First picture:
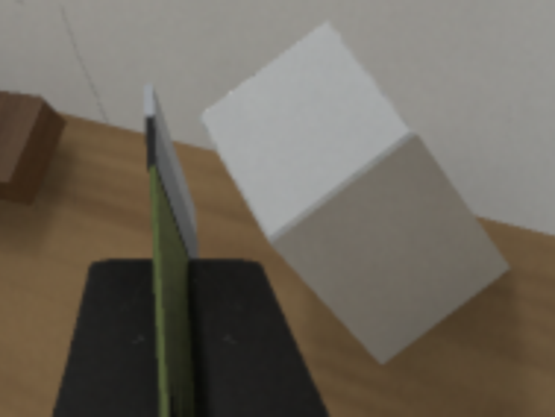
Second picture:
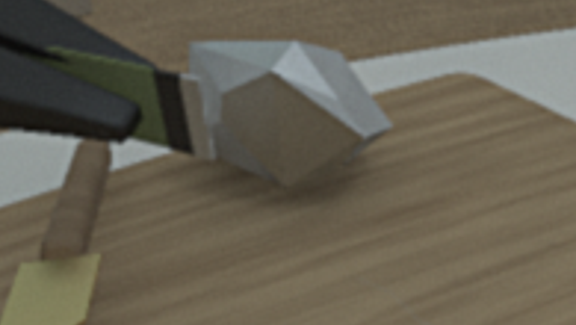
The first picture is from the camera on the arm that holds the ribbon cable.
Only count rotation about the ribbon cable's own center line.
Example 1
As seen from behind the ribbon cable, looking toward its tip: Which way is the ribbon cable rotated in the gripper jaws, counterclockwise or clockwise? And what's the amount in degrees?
counterclockwise, 15°
